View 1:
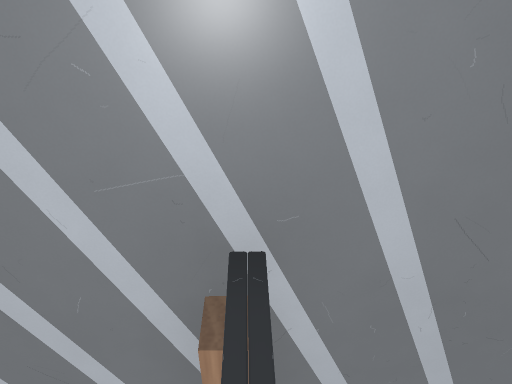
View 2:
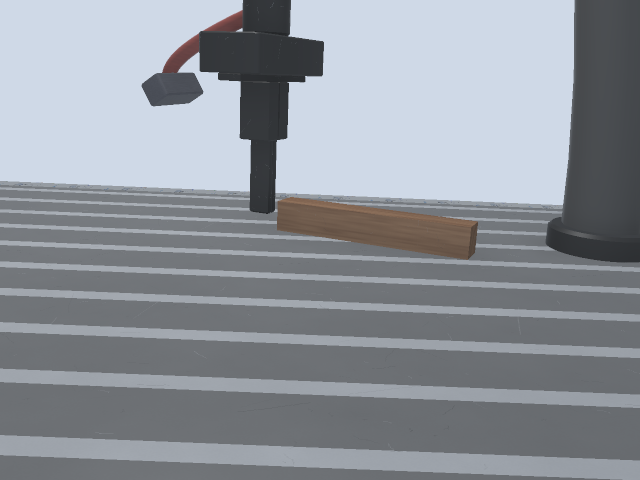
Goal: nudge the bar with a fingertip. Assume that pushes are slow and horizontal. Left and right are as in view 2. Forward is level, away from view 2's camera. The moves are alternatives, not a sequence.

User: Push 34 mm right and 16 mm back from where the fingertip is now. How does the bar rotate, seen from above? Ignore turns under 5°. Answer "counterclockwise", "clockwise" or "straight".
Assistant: straight

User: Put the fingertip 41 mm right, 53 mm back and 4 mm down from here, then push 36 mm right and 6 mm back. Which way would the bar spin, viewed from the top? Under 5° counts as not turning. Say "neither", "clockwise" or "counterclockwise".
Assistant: neither

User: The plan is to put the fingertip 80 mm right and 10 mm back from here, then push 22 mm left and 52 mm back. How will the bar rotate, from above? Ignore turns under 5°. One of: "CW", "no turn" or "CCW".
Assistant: CCW

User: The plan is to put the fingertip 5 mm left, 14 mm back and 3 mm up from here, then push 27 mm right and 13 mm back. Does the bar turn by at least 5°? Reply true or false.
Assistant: false

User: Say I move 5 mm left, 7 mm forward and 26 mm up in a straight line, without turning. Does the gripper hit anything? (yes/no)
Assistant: no

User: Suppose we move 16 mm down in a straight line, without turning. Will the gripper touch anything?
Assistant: Yes.

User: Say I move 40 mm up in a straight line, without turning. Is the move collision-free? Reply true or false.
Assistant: true

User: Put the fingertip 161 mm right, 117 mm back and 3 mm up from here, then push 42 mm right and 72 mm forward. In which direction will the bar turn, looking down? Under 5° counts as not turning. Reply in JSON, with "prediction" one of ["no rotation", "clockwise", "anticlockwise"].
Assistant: {"prediction": "anticlockwise"}

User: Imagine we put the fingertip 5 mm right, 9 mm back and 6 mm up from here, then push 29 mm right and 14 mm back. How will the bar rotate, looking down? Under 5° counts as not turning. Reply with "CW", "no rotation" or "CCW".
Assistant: no rotation
